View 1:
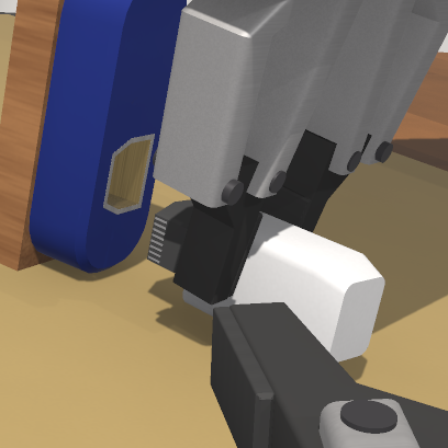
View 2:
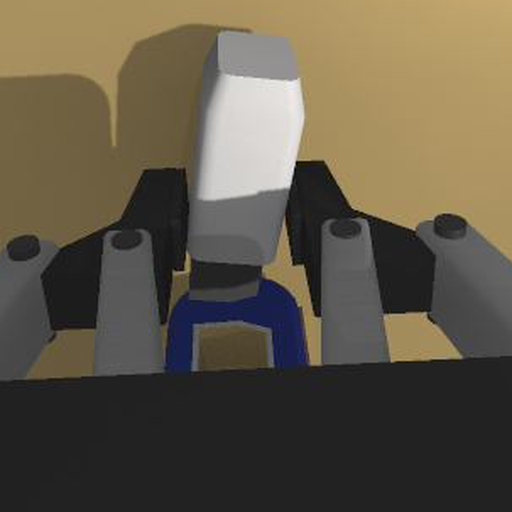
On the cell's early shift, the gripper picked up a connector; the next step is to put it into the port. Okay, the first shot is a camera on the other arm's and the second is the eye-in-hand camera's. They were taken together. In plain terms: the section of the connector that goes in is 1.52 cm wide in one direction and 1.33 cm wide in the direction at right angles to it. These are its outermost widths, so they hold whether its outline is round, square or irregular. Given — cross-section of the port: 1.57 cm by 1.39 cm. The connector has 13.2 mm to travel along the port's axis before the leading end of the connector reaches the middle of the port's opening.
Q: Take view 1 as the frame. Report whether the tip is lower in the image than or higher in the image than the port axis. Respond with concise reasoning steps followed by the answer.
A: Tip at [171, 233], port at [128, 175]
Gap along the axis ≈ 13.2 mm
Pushed straight in, it lands at [122, 214]
Its miss has a component of 38.6 px down in the image
Scale that way ≈ 4.4 px/mm
Offset = 38.6 / 4.4 = 8.8 mm
Answer: lower
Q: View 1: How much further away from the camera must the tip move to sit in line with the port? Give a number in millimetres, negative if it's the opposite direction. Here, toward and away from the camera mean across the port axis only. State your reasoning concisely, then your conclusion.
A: View 1: tip at [171, 233], port at [128, 175]
View 2: tip at [222, 273], port at [232, 356]
Let g be the gap along the axis, d the offset away from view 1's camera, and s the offset downward in view 1
s ≈ 8.8 mm
In view 1 it looks 13.3 mm out along the axis: 0.87 g + 0.5 d - 0.01 s = 13.3
In view 2 it looks 0.3 mm across the axis (right is positive): -0.91 d + 0.42 s = 0.3
Solving: g = 13.2 mm, d = 3.7 mm
Answer: -3.7
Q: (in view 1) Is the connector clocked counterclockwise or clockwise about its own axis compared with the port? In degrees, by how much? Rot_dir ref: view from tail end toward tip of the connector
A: counterclockwise, 1°
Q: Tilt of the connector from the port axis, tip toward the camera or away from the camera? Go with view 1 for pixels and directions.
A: away
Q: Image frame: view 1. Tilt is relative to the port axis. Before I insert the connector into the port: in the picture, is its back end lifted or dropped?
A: Dropped
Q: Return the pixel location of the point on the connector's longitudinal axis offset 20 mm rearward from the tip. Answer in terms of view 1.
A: [240, 265]
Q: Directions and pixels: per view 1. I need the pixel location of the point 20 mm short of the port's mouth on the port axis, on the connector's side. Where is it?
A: [204, 202]
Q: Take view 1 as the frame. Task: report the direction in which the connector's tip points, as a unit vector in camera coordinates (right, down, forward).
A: [-0.58, -0.34, 0.74]
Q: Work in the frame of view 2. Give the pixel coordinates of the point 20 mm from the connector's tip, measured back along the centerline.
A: [234, 195]
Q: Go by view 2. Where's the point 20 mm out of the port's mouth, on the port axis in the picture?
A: [222, 284]
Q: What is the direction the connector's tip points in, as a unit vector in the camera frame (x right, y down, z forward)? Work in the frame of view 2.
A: [-0.12, 0.85, 0.51]
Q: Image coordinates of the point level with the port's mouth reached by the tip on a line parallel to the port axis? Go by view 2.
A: [228, 319]
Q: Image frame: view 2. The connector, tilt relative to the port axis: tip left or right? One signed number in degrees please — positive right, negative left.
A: -12
